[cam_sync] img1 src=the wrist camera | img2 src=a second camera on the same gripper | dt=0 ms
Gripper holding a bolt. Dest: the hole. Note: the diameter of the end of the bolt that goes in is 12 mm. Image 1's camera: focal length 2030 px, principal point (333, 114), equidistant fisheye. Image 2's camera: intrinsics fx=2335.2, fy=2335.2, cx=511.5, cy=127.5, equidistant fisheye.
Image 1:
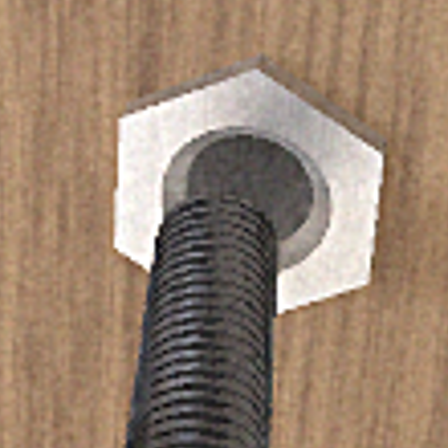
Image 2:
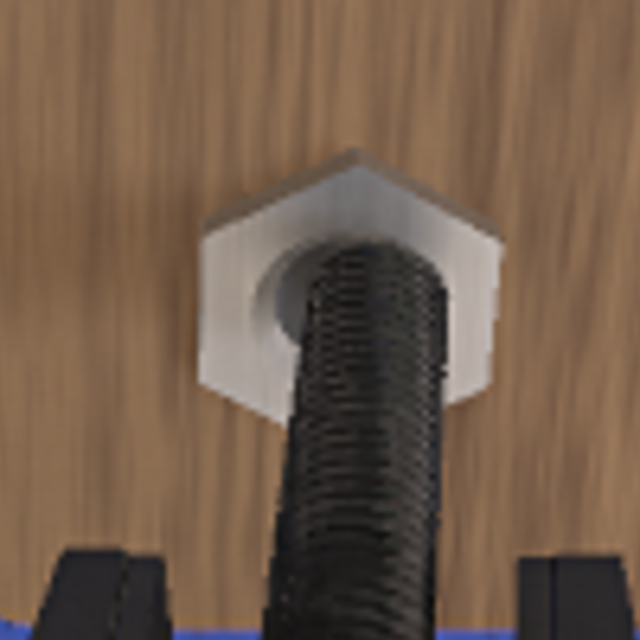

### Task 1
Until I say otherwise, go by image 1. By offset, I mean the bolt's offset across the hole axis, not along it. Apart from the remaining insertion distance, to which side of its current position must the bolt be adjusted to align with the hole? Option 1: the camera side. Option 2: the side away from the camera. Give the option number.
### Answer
1
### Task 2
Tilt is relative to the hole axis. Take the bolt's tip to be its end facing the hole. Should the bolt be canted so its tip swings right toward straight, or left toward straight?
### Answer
Right
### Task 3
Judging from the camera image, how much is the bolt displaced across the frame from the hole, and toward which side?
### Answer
1 mm toward the left
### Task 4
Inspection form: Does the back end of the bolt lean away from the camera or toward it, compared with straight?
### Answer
The back end leans 2° toward the camera.
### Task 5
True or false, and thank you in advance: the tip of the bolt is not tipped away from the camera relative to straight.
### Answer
False
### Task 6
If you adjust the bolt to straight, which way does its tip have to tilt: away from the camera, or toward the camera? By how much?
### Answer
Toward the camera, 2 degrees
